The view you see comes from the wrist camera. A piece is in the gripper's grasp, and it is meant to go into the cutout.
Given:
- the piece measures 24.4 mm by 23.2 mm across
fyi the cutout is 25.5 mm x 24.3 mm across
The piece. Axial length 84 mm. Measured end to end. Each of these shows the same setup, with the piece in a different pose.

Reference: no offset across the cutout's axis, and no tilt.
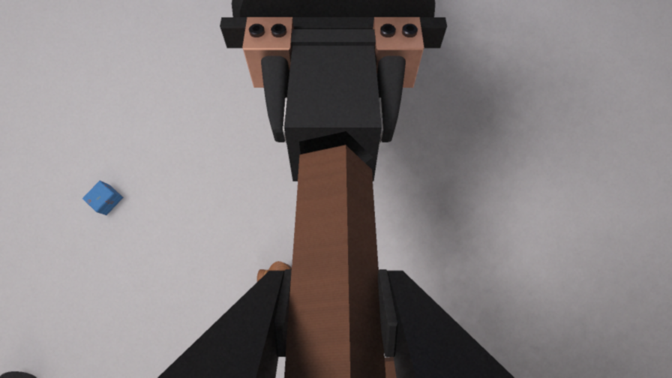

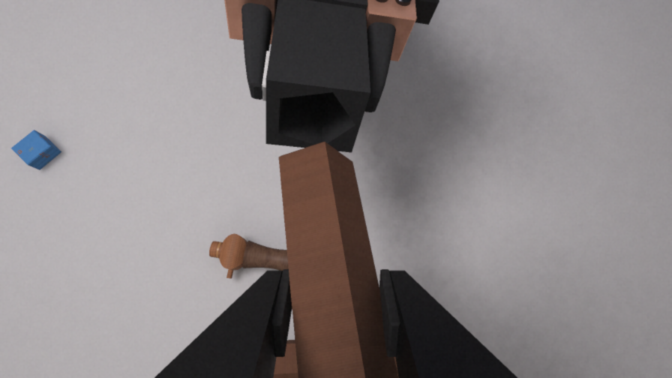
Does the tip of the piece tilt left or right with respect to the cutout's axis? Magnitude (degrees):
left, 9 deg

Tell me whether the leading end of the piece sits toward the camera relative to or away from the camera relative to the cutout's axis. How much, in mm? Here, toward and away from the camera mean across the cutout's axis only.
away, 9.9 mm

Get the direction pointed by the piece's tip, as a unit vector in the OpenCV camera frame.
[-0.15, -0.85, 0.50]

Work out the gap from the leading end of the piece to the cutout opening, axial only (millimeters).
9.9 mm

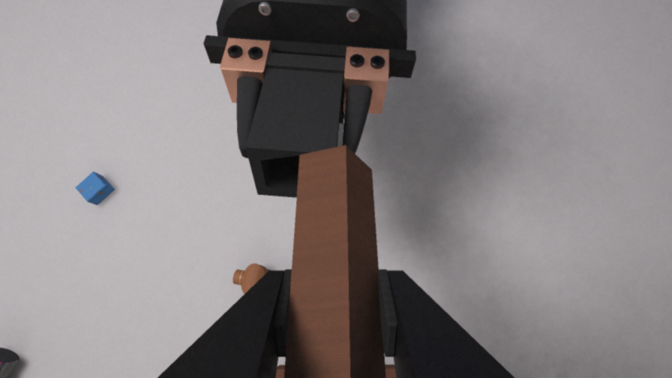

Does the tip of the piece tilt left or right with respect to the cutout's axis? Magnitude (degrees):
left, 4 deg

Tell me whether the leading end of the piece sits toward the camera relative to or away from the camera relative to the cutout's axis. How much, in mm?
toward, 13.1 mm

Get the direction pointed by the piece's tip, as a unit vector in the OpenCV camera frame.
[0.00, -0.83, 0.56]

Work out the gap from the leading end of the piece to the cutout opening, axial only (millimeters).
3.6 mm

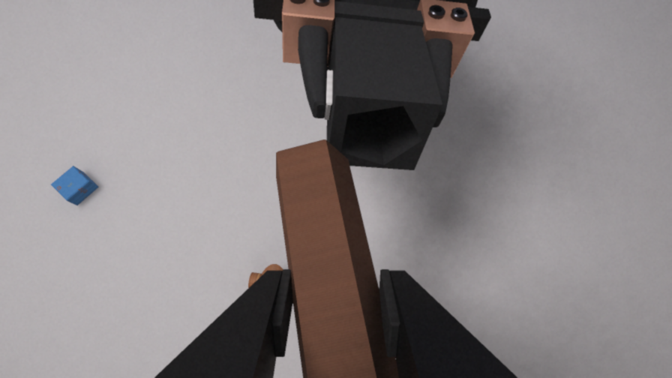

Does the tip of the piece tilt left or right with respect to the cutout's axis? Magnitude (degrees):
left, 10 deg

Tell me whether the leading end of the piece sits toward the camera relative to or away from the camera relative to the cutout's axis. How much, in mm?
away, 7.0 mm

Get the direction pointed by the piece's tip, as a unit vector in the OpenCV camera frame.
[-0.19, -0.88, 0.44]

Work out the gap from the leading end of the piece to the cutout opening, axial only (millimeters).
2.7 mm

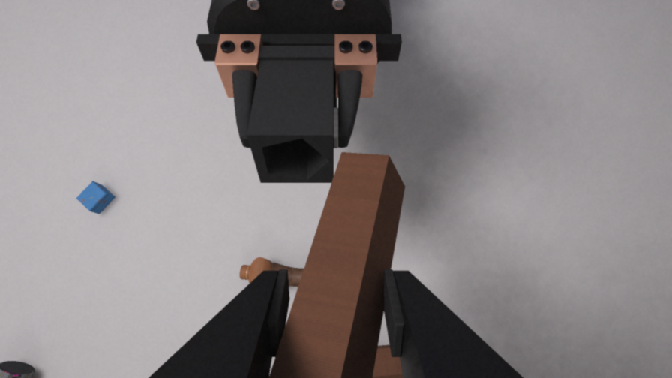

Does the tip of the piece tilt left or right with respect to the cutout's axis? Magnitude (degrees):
right, 14 deg

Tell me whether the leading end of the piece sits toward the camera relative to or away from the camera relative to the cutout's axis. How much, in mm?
toward, 11.6 mm

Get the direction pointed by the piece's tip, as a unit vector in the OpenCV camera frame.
[0.24, -0.78, 0.58]

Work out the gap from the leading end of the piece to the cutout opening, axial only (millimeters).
14.0 mm

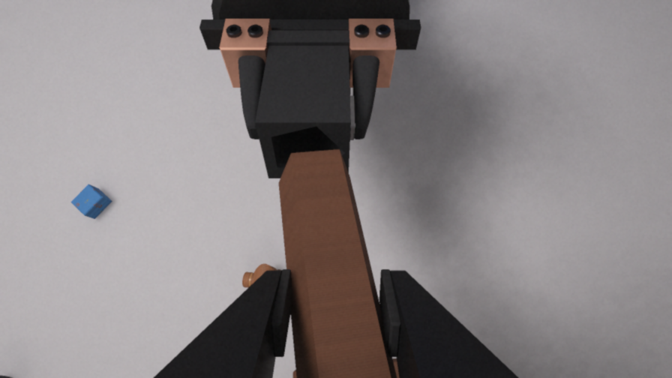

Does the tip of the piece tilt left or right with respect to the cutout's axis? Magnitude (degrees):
left, 9 deg

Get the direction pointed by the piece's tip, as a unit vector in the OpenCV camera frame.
[-0.16, -0.80, 0.57]

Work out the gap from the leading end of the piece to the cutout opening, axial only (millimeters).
7.5 mm

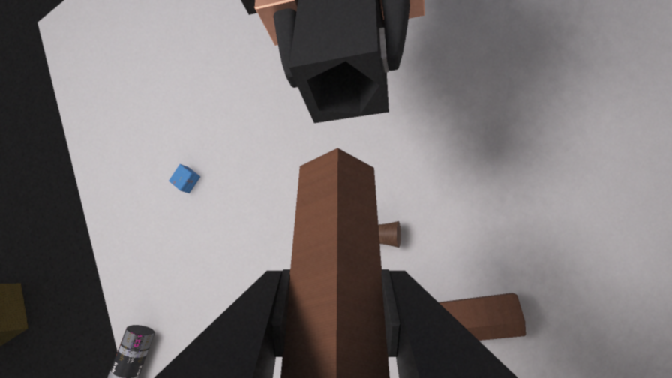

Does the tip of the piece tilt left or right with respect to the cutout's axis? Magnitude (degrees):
left, 1 deg

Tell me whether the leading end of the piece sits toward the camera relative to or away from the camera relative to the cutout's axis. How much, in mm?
away, 8.7 mm

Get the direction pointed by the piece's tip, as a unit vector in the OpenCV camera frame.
[0.01, -0.78, 0.62]

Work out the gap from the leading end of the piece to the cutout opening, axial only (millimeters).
29.3 mm

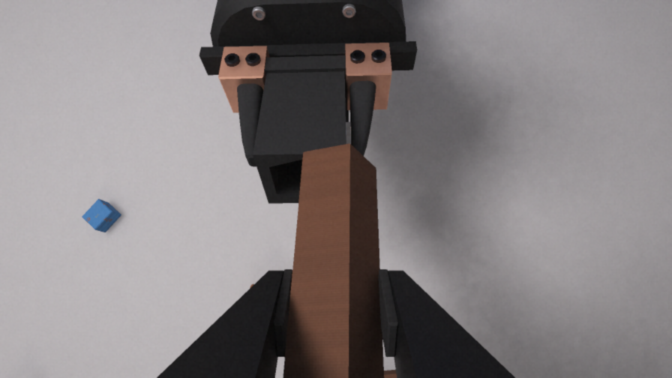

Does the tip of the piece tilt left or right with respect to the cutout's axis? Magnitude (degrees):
right, 1 deg

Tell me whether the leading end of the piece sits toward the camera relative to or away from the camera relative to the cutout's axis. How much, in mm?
toward, 10.5 mm

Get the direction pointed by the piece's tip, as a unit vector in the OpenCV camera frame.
[0.03, -0.85, 0.53]

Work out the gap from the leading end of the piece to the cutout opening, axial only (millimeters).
1.0 mm
